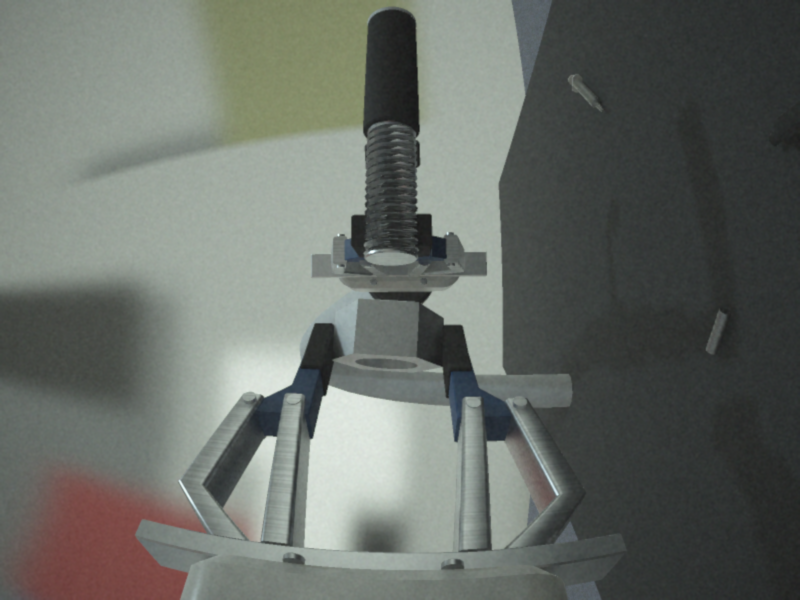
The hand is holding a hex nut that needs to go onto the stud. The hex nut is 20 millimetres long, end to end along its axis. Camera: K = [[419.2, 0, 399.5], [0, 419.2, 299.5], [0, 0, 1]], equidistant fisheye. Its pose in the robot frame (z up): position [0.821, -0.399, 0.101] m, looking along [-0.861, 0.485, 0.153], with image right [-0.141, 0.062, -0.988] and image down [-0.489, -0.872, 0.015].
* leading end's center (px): (389, 314)
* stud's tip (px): (391, 259)
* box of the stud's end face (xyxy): [365, 252, 416, 265]
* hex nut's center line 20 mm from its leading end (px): (386, 363)
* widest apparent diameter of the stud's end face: 50 px
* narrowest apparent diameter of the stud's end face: 13 px
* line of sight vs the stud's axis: 75°
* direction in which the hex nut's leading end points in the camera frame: [0.06, -0.95, 0.31]

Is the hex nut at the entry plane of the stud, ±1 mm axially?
no
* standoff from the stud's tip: 24.5 mm
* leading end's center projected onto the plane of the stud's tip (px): (389, 256)
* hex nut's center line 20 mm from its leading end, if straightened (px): (389, 363)

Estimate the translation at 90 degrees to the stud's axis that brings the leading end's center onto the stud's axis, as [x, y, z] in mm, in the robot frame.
[-4.8, 1.8, 0.2]

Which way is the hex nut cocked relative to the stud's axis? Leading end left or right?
right

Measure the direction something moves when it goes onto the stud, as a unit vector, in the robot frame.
[0.34, 0.94, 0.02]

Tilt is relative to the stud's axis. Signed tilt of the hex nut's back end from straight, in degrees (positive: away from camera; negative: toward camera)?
-8°

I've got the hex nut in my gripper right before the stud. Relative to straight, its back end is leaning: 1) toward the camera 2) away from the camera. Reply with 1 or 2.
1

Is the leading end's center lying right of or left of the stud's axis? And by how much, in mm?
left, 0.7 mm

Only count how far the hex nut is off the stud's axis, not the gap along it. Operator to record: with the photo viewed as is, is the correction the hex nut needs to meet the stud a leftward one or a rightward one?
Rightward

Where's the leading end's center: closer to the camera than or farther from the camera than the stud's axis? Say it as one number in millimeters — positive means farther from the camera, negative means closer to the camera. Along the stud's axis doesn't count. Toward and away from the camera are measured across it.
-5.1
